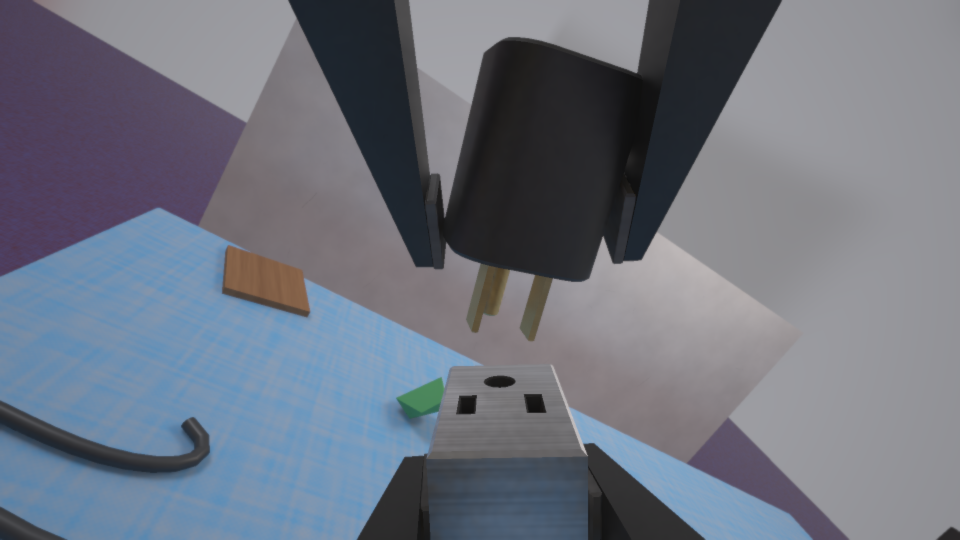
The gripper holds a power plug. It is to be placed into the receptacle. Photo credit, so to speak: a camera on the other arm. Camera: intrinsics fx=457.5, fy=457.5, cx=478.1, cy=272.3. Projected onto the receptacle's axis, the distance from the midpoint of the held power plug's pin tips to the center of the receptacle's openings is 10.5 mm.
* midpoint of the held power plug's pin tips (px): (493, 322)
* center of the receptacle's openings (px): (500, 392)
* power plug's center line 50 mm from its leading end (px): (556, 96)
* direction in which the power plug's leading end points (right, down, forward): [-0.24, 0.94, 0.24]
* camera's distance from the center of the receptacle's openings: 9.4 cm
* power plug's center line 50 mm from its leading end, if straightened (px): (486, 93)
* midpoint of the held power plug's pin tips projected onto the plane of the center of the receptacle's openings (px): (495, 366)
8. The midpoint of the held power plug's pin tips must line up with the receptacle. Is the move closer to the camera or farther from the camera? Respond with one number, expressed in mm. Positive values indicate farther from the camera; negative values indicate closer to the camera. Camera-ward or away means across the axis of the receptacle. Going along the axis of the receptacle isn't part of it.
-14.9
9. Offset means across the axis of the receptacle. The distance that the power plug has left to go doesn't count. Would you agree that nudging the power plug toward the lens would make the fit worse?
No
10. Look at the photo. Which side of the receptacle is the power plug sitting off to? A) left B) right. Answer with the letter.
A
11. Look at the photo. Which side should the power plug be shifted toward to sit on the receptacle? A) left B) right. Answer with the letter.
B
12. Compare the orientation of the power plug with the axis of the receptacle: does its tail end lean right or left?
right
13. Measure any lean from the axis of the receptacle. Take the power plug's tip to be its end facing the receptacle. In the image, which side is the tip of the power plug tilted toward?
Left
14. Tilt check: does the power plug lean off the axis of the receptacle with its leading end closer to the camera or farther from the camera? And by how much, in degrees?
farther, 5 degrees
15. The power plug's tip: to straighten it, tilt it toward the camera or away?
Toward, by 5°.
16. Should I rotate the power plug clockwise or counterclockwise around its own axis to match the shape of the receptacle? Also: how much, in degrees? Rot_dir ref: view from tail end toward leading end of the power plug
clockwise, 14 degrees
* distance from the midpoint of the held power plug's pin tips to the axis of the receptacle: 15.0 mm
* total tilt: 17 degrees
